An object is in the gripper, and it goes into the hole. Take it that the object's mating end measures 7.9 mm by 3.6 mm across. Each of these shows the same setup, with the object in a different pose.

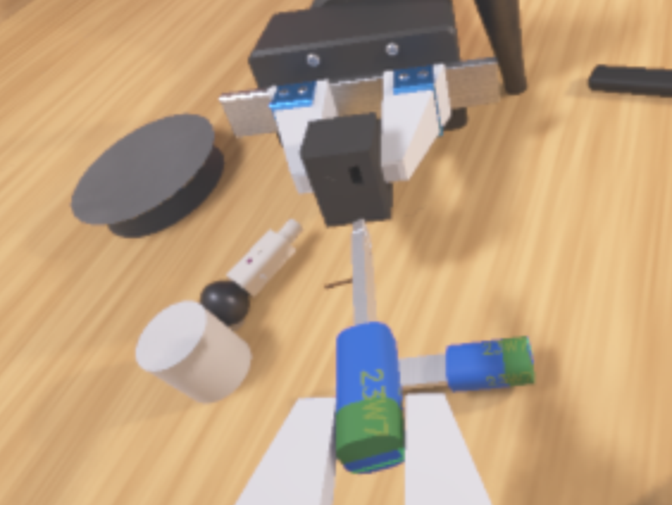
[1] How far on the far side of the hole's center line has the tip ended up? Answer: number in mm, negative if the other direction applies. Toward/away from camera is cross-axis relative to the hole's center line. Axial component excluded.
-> 0.6

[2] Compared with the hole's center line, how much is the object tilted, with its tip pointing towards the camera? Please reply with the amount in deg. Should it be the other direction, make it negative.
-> -2

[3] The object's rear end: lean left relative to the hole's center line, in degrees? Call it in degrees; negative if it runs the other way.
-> -6

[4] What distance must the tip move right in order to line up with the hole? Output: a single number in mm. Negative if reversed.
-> -4.0

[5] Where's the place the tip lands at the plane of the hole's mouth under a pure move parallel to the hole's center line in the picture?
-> [367, 178]

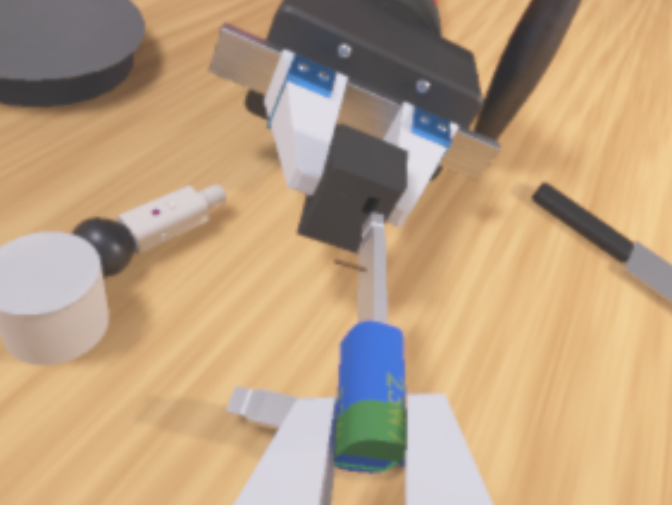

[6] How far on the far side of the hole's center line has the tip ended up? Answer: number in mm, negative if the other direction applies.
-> -1.9

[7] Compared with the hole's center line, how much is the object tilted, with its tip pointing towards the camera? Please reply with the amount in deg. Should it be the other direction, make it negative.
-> 1

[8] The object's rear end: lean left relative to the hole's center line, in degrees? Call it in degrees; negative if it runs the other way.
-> -4

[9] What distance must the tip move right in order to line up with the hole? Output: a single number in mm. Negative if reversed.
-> -1.1

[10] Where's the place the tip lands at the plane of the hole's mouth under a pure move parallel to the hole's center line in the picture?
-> [374, 201]

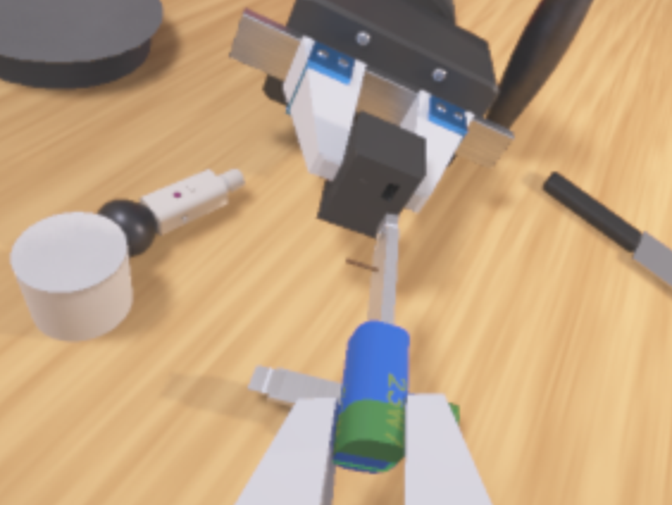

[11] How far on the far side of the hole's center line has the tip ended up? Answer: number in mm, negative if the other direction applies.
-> 0.0

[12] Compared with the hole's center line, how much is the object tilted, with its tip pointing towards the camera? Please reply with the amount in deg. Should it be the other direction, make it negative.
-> 0

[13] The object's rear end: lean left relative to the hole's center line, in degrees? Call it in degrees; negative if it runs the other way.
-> 0

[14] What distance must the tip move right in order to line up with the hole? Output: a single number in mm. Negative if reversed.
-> -0.1

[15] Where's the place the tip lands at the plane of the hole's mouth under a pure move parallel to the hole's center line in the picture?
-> [390, 192]

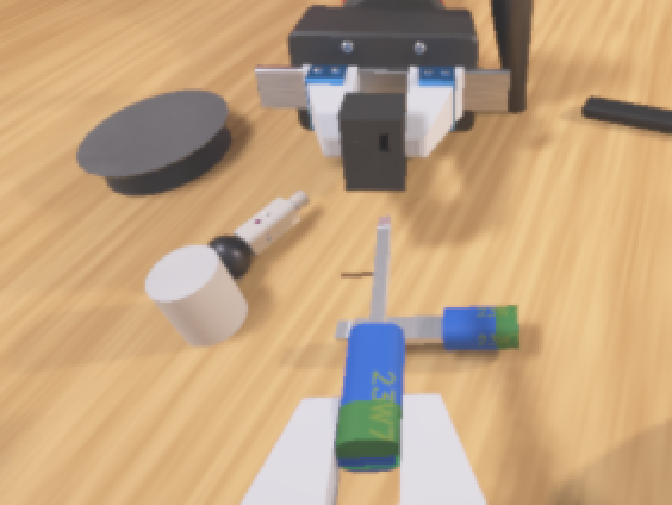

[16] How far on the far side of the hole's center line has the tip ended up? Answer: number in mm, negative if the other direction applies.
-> 0.5

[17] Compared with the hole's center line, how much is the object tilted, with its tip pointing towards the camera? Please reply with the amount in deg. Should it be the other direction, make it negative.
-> 5

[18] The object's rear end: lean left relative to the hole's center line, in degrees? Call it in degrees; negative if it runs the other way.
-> -2

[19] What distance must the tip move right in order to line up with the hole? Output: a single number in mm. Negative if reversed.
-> -4.1

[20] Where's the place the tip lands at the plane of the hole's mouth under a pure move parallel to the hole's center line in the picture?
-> [394, 145]

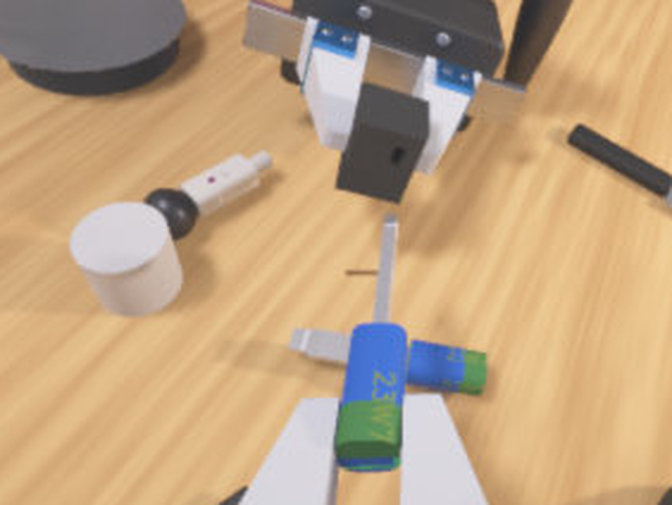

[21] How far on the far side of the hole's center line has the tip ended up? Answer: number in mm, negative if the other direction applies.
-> 3.1

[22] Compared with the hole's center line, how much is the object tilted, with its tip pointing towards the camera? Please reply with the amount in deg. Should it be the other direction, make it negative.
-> -3

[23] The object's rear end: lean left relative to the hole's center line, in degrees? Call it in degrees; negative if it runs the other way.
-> 1

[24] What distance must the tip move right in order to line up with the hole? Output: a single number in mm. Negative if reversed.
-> 0.1

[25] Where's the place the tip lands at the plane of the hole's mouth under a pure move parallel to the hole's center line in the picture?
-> [396, 163]

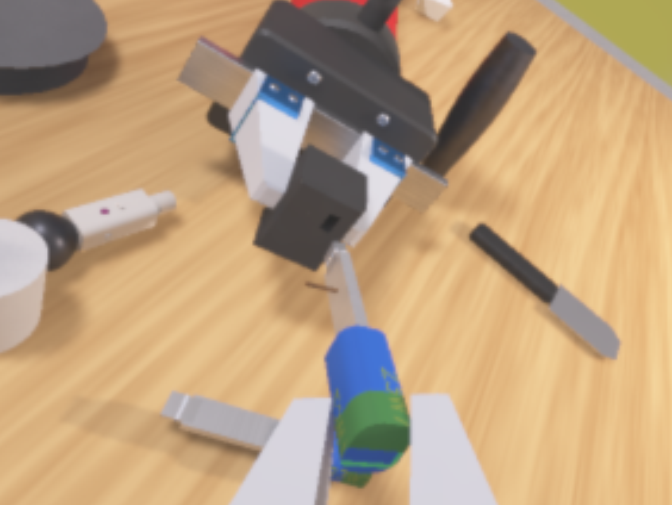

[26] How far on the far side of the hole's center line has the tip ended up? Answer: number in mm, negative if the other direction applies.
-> -2.9

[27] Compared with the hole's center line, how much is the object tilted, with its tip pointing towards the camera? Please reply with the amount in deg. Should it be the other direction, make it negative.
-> -7

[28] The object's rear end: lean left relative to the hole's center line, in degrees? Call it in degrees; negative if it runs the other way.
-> -11

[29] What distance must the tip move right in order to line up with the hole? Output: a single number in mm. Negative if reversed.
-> -2.4

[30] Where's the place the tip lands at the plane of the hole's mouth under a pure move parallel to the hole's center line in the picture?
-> [337, 217]

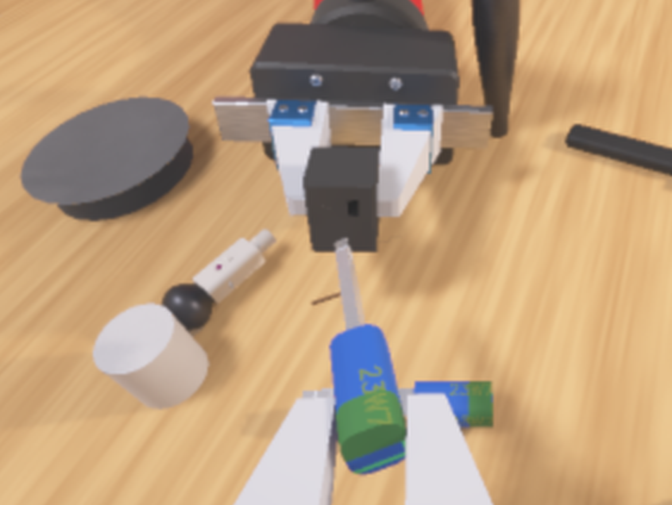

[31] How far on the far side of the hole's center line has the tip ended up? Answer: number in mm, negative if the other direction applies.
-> -4.4

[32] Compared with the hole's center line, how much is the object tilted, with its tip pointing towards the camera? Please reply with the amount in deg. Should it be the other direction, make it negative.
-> -11

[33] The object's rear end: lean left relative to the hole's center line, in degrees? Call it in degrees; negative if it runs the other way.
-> -10

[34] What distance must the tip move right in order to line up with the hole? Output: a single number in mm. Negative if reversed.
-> 1.2

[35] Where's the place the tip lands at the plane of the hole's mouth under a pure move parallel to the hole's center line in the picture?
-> [351, 198]
